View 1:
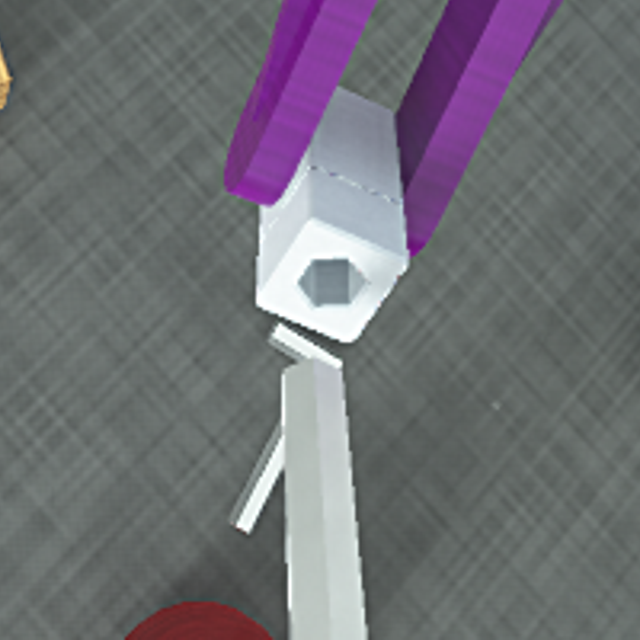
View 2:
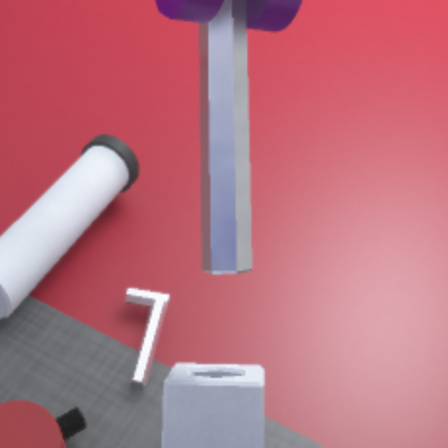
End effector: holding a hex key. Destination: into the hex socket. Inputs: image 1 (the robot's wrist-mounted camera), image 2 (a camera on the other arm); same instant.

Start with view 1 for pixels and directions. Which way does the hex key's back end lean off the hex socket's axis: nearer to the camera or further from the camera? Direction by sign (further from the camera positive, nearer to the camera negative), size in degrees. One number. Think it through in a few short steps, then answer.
Tip at [311, 380]
20 mm back along its center line: [323, 572]
If it were straight, that would be at [311, 578]
The difference has a component of 5.9 px nearer to the camera
At about 9.3 px/mm, that's 5.9 / 9.3 = 0.6 mm
Its back end leans asin(0.6 / 20) = 2° that way, so its tip points further from the camera
So: -2
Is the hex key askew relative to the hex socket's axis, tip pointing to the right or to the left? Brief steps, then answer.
Tip at [311, 380]
20 mm back along its center line: [323, 572]
If it were straight, that would be at [311, 578]
The difference has a component of 12.4 px to the right
At about 13.28 px/mm, that's 12.4 / 13.28 = 0.9 mm
Its back end leans asin(0.9 / 20) = 3° that way, so its tip points to the left
So: left
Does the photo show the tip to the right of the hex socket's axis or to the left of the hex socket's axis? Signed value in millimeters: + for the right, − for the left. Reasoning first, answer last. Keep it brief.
Tip at [311, 380], hex socket at [331, 285]
Gap along the axis ≈ 10.6 mm
Pushed straight in, it lands at [311, 296]
Its miss has a component of 20.2 px to the left
Scale that way ≈ 10.51 px/mm
Offset = 20.2 / 10.51 = 1.9 mm
So: -1.9
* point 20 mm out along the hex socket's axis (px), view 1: [334, 452]
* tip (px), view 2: [226, 272]
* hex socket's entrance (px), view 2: [216, 372]
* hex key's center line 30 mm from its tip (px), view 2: [222, 22]
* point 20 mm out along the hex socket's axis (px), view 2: [218, 190]
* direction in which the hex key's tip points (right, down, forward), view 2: [0.01, 0.98, -0.21]
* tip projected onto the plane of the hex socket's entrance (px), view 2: [225, 369]
